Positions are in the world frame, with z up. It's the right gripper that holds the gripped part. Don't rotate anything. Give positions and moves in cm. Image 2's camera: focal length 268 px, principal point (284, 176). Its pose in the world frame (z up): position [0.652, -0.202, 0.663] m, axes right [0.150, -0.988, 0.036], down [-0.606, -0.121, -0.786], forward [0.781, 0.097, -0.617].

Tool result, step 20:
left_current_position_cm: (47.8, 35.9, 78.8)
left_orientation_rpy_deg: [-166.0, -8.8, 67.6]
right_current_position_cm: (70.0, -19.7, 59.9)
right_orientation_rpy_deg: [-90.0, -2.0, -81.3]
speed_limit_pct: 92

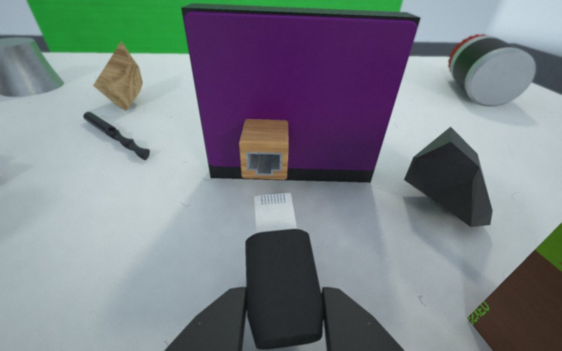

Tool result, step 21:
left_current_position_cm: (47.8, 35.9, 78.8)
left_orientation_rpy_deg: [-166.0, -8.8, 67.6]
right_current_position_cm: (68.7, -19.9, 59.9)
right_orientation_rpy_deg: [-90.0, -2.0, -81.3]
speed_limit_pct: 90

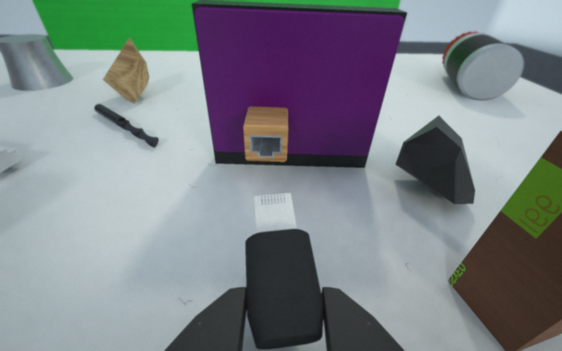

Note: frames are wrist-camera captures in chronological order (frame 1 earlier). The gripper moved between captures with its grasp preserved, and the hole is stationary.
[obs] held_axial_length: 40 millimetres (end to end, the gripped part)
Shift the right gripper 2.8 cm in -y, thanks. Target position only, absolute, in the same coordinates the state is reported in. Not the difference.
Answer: (68.7, -22.7, 59.9)

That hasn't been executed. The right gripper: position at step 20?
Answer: (70.0, -19.7, 59.9)
